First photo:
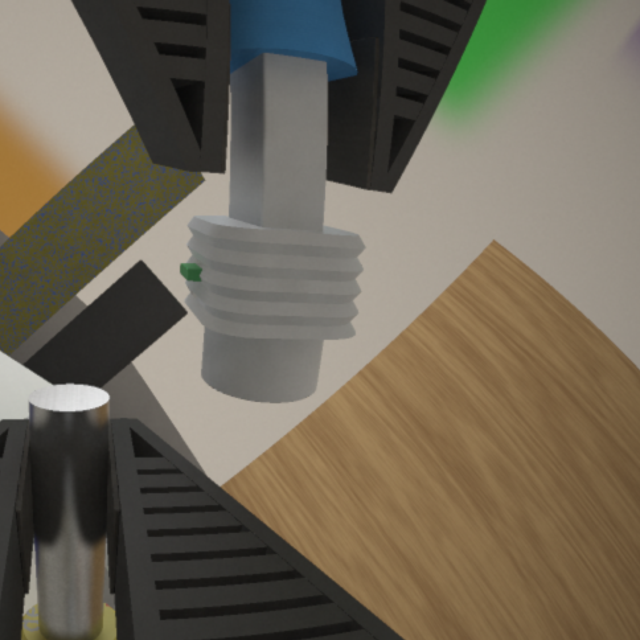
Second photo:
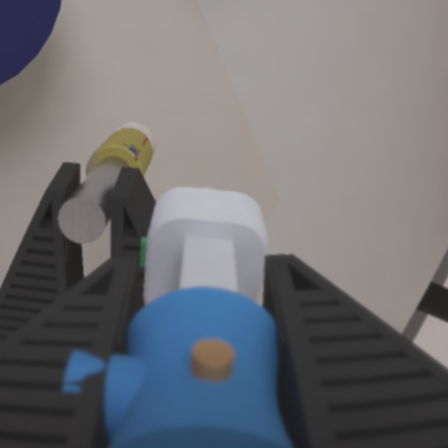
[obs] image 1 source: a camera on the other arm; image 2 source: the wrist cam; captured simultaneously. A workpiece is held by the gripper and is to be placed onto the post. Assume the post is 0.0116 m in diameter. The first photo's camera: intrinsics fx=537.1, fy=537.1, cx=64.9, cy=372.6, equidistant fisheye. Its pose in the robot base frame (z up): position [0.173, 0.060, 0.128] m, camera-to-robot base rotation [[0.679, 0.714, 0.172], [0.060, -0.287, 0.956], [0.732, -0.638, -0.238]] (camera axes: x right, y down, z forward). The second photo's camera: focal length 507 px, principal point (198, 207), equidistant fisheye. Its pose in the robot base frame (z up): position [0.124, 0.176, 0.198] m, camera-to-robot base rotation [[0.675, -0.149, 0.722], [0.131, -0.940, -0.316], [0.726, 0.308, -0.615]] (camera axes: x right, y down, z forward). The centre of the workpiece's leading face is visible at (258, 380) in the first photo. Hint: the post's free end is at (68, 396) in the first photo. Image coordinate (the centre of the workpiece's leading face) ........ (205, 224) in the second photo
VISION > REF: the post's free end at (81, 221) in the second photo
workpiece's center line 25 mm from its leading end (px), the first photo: (272, 213)
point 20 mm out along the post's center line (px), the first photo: (67, 255)
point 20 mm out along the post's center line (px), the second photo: (59, 255)
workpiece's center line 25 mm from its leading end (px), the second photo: (204, 281)
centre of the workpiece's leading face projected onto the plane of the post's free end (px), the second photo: (205, 222)
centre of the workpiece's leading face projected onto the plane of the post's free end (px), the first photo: (257, 389)
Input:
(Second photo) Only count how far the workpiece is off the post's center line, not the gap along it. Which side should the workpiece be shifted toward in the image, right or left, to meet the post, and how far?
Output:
Left, 27.4 mm
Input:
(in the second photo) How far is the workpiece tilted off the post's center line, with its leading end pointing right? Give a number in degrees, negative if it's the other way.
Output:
-1
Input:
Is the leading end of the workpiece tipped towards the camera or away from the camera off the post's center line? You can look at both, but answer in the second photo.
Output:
towards
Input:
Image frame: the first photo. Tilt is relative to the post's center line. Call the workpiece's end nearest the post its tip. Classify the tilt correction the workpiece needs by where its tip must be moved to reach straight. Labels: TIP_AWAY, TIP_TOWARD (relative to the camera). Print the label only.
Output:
TIP_TOWARD
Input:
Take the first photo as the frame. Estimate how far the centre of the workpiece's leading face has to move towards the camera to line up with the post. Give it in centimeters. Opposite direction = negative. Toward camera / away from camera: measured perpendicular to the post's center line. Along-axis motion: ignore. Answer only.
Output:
0.75
